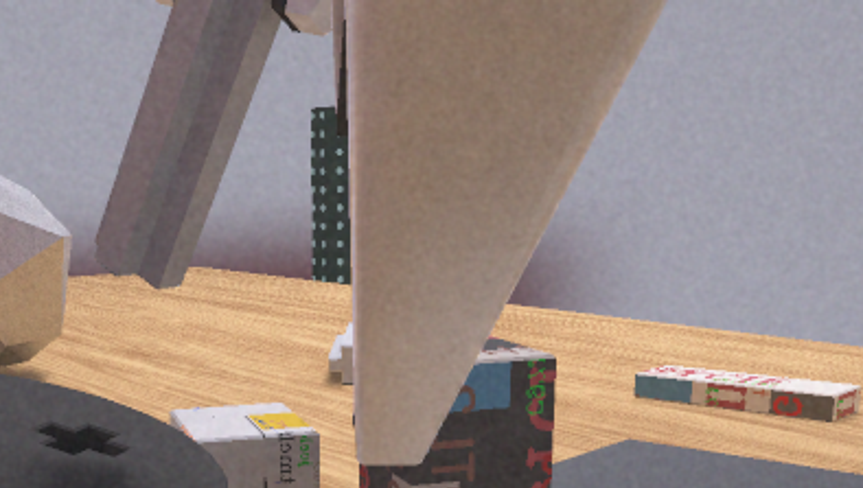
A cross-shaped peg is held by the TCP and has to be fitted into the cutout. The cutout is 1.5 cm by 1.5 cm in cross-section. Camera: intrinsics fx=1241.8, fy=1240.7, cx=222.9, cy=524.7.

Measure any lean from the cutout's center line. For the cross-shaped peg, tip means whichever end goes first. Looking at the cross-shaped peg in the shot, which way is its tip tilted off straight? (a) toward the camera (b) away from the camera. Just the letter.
b
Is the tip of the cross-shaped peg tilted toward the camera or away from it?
away
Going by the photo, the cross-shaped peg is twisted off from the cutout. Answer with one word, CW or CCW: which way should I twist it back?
CCW
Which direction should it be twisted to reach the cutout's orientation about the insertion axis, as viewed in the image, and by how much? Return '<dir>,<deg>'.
counterclockwise,14
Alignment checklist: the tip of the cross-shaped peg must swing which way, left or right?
right
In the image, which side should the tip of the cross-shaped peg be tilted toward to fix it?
Right
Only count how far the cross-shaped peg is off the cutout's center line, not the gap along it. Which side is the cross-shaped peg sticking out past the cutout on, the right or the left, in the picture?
right
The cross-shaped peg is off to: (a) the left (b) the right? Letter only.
b
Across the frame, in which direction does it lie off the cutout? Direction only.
right
